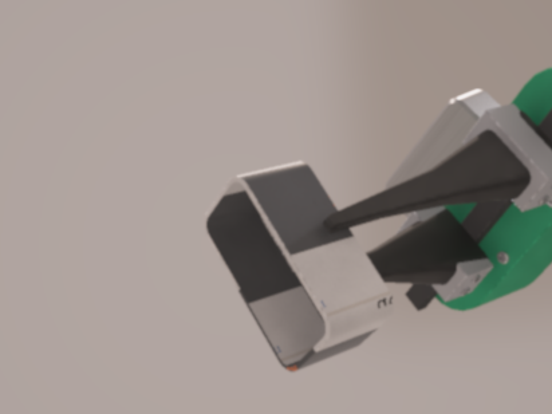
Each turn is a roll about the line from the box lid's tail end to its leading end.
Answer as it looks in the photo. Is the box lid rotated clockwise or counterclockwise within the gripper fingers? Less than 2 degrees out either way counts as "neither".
clockwise
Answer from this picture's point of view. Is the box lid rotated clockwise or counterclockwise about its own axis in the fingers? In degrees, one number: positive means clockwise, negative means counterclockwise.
7
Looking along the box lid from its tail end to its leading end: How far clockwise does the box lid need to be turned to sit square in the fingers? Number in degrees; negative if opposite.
7
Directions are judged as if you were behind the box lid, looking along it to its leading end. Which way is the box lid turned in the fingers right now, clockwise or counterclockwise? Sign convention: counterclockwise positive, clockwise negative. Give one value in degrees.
7
